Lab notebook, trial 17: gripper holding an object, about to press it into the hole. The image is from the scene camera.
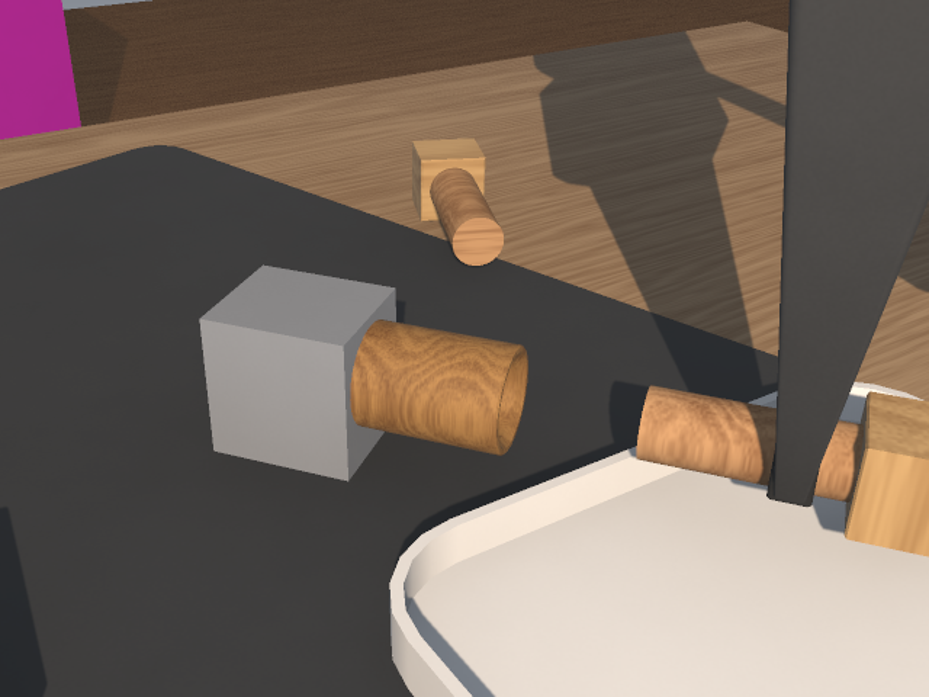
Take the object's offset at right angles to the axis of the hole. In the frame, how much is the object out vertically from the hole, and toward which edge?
0.8 mm, toward the top edge
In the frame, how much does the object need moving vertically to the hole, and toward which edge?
0.8 mm, toward the bottom edge
